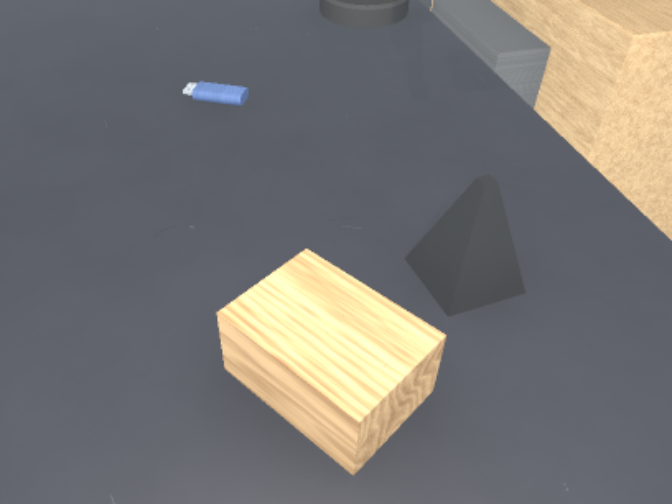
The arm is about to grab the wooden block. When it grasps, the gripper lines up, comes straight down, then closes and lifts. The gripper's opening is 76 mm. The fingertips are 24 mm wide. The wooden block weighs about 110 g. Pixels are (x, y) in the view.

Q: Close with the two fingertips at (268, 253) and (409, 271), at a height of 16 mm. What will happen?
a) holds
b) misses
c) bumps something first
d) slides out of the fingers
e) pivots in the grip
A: b
